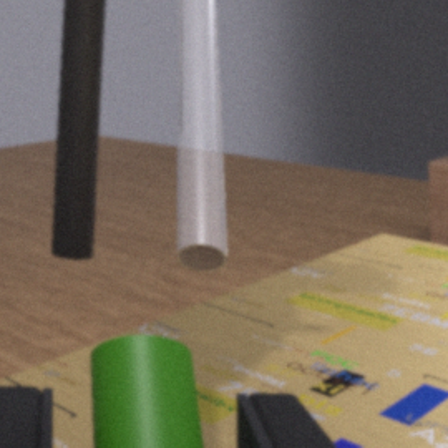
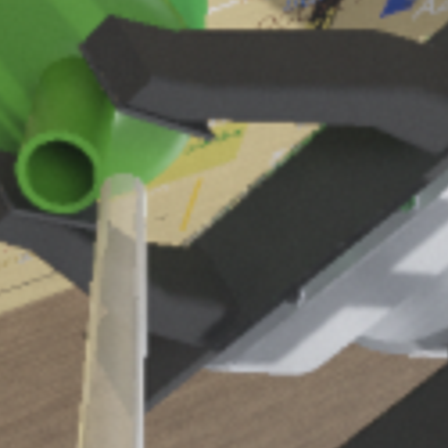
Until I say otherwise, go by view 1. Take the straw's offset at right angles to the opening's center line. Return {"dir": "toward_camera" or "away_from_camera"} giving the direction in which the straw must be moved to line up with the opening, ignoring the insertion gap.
{"dir": "away_from_camera"}

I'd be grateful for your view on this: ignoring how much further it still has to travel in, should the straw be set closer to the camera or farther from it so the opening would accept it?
farther

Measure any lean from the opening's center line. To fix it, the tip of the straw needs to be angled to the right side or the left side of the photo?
It needs to be angled to the right side.

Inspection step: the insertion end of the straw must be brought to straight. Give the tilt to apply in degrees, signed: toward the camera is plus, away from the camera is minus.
-4°

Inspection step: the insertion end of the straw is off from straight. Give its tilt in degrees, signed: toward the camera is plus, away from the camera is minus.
4°

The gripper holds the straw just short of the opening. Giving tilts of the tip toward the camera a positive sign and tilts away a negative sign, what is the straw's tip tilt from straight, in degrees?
+4°

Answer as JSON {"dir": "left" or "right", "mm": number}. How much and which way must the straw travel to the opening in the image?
{"dir": "left", "mm": 10.2}
